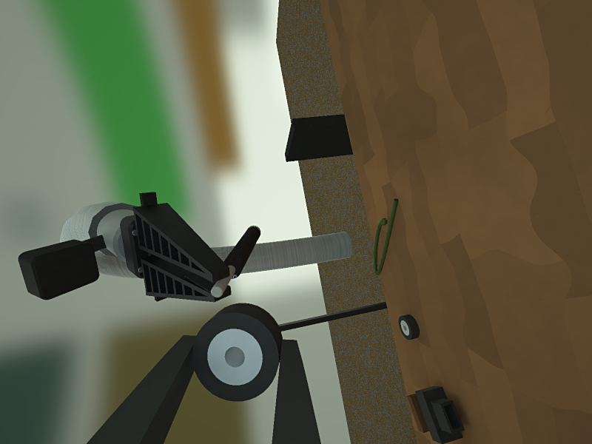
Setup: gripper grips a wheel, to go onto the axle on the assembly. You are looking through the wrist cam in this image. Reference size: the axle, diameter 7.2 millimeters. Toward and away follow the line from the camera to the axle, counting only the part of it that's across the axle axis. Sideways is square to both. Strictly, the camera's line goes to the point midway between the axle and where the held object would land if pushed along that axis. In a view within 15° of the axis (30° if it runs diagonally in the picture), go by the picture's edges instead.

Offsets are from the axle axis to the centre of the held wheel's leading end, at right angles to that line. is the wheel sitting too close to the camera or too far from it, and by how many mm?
too close to the camera, 16.0 mm
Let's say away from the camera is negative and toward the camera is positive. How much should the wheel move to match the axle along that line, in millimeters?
-16.0 mm
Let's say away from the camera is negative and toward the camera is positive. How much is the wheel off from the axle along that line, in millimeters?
+16.0 mm
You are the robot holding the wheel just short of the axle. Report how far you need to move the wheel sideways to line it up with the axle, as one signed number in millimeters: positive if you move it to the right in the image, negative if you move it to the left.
-22.4 mm
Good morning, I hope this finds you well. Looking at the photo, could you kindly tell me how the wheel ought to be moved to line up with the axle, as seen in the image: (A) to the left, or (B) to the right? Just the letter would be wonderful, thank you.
A
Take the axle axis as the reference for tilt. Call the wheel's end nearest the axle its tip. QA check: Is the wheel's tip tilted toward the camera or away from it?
The tip is tilted 11° away from the camera.
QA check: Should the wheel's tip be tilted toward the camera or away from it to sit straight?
The tip should be tilted 11° toward the camera.
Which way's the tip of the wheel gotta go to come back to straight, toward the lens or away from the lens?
Toward
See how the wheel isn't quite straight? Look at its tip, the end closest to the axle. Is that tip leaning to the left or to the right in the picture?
Right
